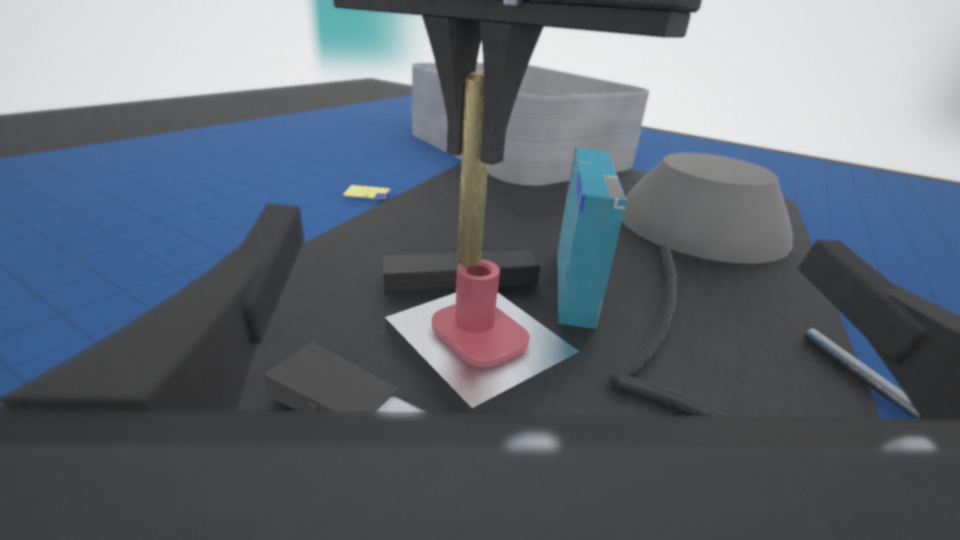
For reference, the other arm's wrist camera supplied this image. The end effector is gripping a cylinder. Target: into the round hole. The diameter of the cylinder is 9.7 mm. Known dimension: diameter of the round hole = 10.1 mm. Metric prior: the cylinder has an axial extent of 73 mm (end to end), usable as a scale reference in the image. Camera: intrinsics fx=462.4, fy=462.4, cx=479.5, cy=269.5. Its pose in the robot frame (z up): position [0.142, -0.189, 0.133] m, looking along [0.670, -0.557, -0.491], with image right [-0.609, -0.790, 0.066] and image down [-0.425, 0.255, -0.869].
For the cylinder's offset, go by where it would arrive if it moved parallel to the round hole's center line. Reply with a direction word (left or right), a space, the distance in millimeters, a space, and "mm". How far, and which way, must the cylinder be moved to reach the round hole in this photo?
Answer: right 4 mm
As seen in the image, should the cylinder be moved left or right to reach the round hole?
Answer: Right
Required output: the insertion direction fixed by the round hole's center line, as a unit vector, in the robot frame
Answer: [0.00, 0.00, -1.00]
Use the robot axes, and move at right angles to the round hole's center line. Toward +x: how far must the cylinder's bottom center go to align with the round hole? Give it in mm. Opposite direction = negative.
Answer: -2
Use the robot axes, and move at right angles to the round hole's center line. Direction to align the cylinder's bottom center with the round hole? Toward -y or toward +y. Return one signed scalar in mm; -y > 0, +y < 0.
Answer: 4
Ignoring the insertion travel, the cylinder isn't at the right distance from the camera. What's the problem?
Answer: It's too close to the camera.
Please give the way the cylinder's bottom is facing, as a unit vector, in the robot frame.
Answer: [0.00, 0.00, -1.00]
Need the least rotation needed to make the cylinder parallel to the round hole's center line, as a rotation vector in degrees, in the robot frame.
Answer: [0, 0, 0]
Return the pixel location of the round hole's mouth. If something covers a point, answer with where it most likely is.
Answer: [478, 268]
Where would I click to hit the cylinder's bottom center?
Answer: [468, 264]
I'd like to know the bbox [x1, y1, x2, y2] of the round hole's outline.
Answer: [466, 263, 490, 275]
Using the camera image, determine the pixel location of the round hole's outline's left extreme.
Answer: [466, 268]
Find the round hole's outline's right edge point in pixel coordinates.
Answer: [490, 269]
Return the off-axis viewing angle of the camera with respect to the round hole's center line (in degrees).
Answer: 61°
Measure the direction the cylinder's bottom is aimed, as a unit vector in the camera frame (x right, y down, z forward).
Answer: [-0.07, 0.87, 0.49]
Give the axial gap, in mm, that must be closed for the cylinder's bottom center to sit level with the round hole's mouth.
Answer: 3 mm
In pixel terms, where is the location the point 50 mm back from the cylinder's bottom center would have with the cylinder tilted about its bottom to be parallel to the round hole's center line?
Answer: [476, 141]
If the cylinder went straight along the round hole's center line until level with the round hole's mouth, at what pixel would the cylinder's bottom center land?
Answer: [468, 269]
